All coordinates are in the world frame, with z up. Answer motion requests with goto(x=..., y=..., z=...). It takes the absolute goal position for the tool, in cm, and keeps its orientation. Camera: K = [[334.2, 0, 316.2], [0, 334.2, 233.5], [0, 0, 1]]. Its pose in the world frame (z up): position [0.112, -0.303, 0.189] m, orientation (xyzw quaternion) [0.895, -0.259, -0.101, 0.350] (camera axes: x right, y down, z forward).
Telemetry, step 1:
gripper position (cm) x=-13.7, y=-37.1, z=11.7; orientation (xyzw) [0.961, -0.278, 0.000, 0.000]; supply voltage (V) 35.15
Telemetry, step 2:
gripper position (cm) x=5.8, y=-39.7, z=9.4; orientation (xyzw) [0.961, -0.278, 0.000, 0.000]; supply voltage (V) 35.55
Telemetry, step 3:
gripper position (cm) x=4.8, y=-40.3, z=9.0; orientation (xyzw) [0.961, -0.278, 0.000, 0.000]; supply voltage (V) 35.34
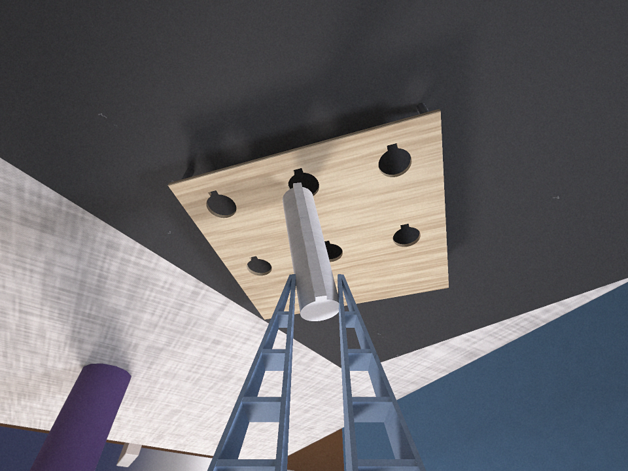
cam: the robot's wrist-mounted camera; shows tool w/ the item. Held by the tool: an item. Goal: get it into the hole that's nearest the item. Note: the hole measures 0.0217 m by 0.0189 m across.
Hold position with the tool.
goto(x=4.8, y=-40.3, z=9.0)

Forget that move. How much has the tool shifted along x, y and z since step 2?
x=-1.0, y=-0.6, z=-0.4
